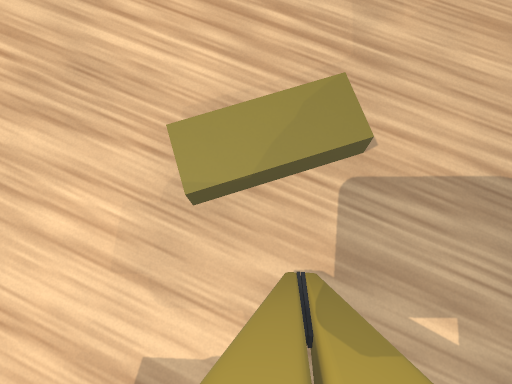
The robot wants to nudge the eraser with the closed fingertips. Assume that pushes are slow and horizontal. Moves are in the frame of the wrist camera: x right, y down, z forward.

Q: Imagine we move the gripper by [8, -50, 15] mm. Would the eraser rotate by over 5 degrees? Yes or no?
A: Yes

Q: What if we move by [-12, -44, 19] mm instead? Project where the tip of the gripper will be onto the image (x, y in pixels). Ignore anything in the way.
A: [257, 133]
